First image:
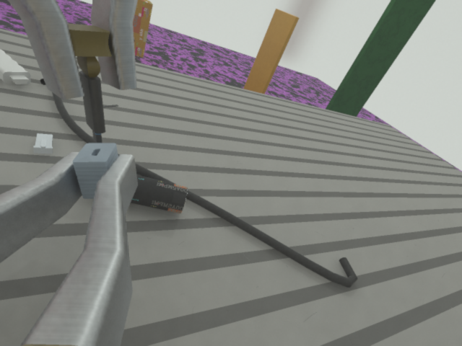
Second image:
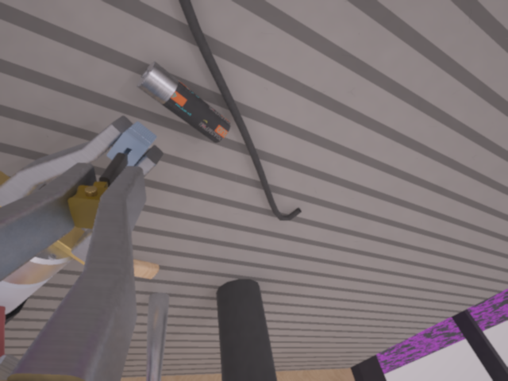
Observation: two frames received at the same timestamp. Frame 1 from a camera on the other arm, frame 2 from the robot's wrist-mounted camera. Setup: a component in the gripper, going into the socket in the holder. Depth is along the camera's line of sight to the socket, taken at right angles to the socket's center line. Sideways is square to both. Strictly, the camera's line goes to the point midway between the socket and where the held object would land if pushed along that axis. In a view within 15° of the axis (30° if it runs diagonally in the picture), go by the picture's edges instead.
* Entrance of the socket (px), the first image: [95, 152]
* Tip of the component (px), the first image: [97, 140]
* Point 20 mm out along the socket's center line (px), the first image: [87, 116]
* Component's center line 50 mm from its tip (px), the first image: [84, 35]
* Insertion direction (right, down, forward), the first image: [-0.06, 0.85, 0.52]
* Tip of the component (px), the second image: [125, 158]
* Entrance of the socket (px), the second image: [126, 152]
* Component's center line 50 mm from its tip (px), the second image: [92, 210]
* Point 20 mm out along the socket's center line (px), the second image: [113, 166]
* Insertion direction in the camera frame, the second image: [0.00, -0.49, 0.87]
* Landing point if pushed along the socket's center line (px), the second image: [129, 153]
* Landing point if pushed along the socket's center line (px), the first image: [99, 151]
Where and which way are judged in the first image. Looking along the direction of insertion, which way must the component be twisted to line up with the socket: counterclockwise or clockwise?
clockwise
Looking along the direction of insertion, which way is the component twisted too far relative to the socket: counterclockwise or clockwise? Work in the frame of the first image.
counterclockwise
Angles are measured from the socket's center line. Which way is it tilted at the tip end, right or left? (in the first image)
left
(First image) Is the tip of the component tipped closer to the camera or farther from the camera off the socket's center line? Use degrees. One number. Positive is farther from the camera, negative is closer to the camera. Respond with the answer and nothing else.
3.1
